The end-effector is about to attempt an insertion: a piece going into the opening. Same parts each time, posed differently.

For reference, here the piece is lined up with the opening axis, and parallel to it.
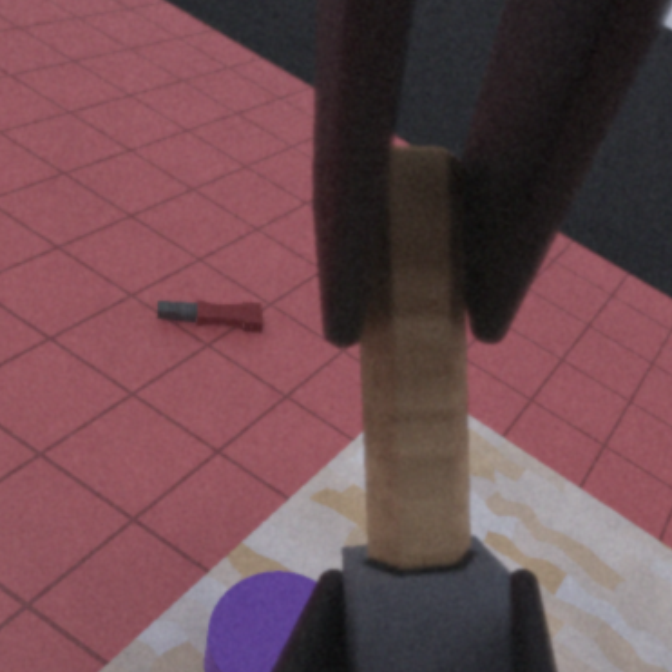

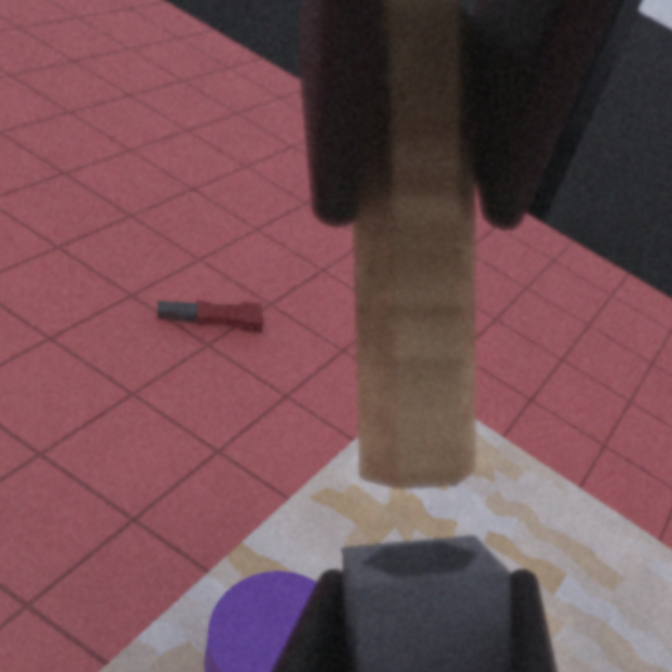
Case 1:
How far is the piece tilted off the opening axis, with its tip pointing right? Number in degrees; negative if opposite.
-1.0

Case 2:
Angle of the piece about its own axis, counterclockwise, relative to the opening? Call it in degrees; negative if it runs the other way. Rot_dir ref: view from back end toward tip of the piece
0.5

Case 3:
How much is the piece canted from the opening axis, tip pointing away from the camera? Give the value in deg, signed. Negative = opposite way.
0.5

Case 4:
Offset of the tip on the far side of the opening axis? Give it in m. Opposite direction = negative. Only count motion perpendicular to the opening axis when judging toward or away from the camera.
-0.0087

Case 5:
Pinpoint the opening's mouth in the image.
(420, 558)

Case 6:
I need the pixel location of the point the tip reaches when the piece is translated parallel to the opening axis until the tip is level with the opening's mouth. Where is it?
(421, 583)

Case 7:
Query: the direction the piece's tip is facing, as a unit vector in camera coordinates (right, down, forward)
[0.00, 0.99, 0.16]

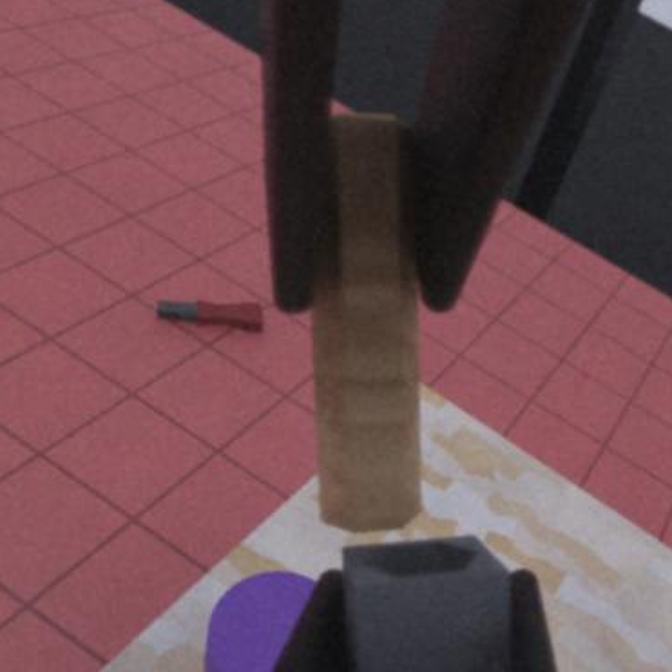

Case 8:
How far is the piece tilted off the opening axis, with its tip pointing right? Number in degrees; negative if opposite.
-0.5

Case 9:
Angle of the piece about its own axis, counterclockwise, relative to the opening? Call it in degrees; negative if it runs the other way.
1.6

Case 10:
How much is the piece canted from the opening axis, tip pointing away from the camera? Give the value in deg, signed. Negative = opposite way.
1.9

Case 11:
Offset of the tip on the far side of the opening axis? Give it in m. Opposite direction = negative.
0.0030

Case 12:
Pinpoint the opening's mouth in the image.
(420, 558)

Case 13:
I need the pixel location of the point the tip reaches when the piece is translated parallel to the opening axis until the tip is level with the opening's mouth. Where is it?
(373, 552)

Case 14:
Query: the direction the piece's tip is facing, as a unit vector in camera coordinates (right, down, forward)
[0.01, 0.98, 0.18]

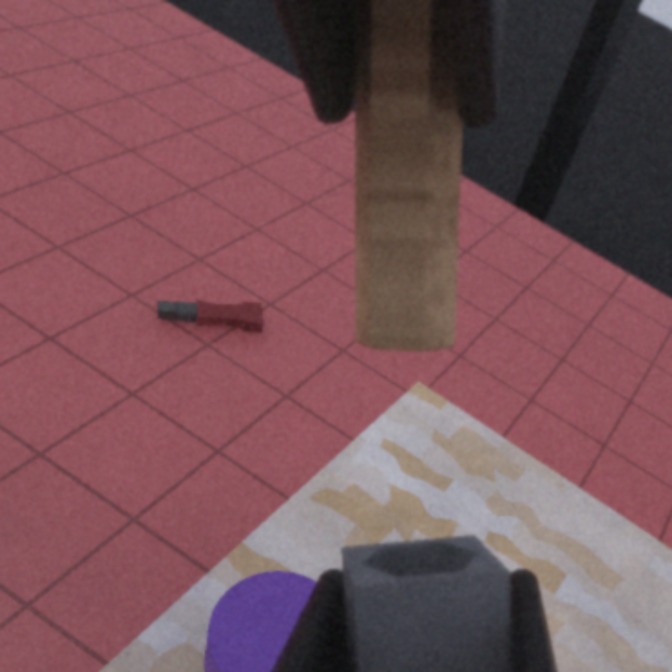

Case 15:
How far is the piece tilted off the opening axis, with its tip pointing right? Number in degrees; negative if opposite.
-2.8

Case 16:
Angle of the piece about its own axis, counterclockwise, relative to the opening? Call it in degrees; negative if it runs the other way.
-19.6

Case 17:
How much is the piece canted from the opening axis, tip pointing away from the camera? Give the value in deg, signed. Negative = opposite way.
5.5

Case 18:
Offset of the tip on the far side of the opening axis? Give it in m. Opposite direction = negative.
0.0066

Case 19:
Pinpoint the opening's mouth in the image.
(420, 558)

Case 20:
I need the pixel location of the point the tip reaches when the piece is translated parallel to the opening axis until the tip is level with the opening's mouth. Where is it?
(410, 542)

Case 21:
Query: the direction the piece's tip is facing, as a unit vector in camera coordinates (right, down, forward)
[-0.04, 0.97, 0.24]

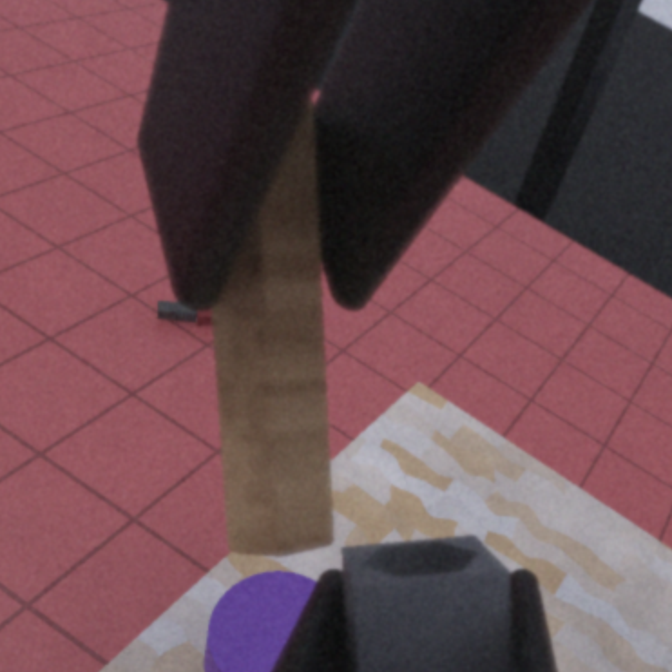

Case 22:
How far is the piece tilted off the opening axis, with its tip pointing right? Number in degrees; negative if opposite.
0.0

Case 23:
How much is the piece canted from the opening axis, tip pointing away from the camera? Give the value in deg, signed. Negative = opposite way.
0.0

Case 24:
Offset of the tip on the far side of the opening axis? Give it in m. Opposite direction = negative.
-0.0043

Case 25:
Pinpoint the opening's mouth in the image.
(420, 558)

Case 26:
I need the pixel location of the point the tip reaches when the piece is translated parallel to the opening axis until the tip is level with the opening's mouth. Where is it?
(285, 579)

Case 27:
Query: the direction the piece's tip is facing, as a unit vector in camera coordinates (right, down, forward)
[0.02, 0.99, 0.15]

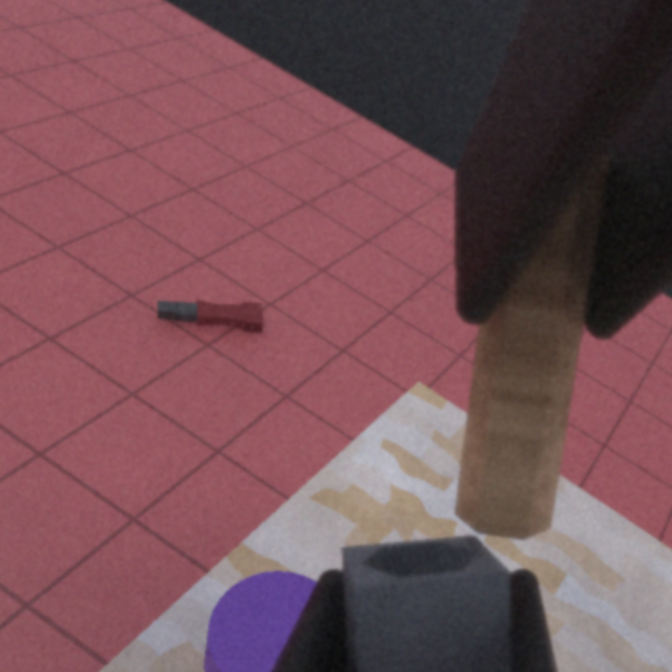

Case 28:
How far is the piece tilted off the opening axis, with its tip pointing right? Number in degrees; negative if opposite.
-8.4

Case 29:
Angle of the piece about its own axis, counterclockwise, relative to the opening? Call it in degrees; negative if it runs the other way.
-18.3

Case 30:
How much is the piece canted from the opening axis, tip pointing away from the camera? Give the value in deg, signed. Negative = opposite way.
3.9

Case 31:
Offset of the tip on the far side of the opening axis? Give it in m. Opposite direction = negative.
0.0060

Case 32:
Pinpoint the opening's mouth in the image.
(420, 558)

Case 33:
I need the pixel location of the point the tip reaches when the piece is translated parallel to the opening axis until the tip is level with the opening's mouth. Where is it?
(502, 541)

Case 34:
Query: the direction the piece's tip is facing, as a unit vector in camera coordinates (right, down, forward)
[-0.13, 0.97, 0.21]

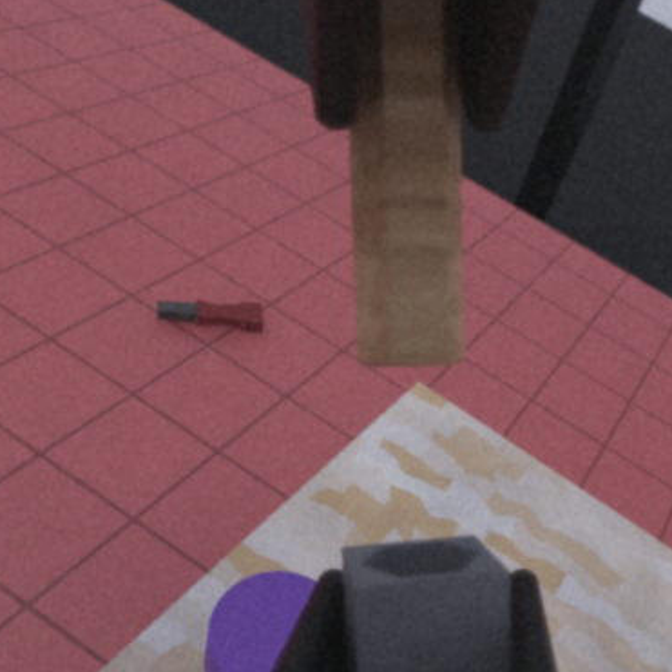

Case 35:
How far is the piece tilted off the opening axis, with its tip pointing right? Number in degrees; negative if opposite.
-0.1

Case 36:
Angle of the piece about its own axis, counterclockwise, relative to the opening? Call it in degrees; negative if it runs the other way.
0.0

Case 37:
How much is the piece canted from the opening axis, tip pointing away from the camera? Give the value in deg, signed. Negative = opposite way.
0.0

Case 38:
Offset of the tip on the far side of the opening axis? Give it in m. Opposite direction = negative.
0.0004

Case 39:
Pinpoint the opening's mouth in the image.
(420, 558)

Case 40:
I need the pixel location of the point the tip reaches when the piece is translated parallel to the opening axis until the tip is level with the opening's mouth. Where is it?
(418, 557)

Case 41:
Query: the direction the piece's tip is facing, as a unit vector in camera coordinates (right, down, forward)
[0.02, 0.99, 0.15]

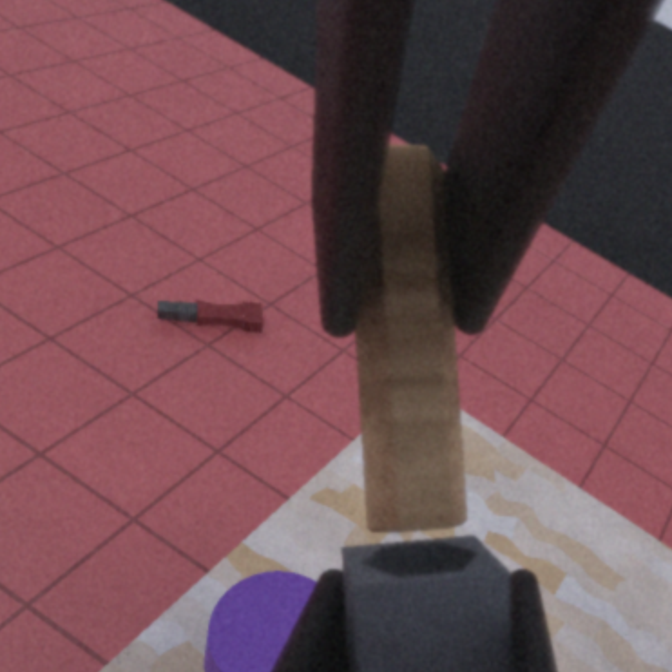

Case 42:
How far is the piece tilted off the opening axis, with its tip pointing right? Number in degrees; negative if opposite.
1.9

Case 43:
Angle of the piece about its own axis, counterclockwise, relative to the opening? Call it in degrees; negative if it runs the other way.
0.0

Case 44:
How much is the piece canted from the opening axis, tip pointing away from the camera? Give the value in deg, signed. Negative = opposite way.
-11.5

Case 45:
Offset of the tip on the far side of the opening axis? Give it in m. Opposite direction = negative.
0.0019

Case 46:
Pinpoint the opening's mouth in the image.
(420, 558)

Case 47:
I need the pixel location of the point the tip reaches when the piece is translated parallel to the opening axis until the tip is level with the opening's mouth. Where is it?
(419, 553)

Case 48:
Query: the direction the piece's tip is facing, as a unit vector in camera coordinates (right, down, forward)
[0.07, 1.00, -0.05]
